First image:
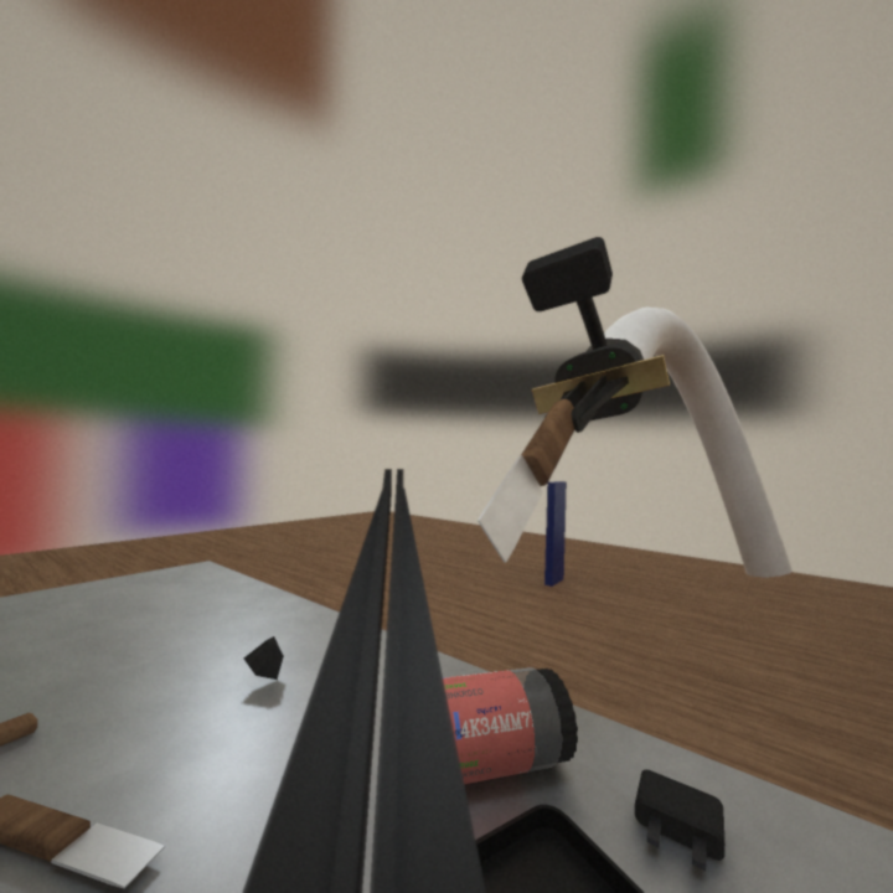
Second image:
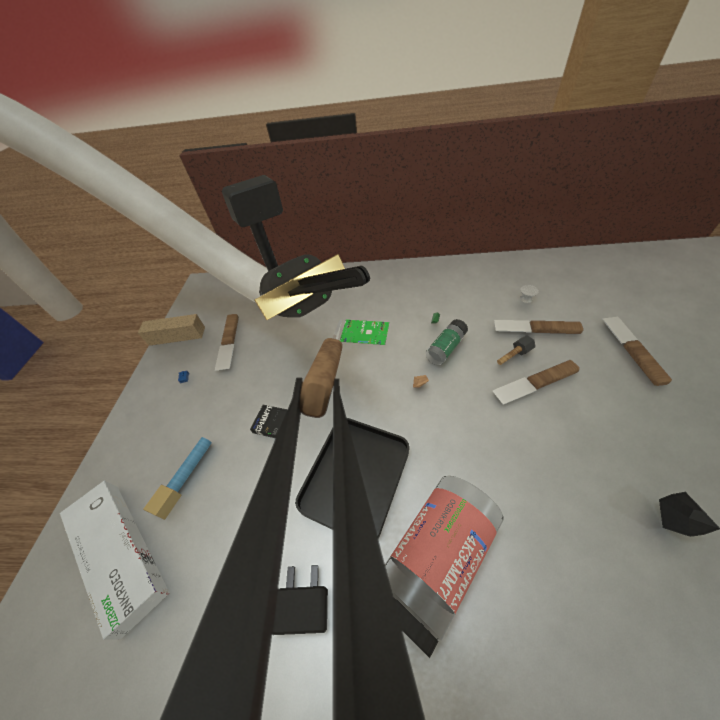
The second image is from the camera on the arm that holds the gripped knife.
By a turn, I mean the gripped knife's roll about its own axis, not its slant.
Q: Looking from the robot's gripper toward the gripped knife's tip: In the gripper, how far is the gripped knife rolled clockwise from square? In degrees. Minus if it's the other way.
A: 9
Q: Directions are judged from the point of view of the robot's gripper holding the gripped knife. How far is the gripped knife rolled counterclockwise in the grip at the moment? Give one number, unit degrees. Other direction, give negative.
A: -9
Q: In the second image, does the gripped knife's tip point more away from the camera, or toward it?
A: Away
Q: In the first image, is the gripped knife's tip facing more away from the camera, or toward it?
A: Toward
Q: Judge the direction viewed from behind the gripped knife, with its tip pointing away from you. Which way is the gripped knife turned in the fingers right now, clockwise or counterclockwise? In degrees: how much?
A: Clockwise, 9°
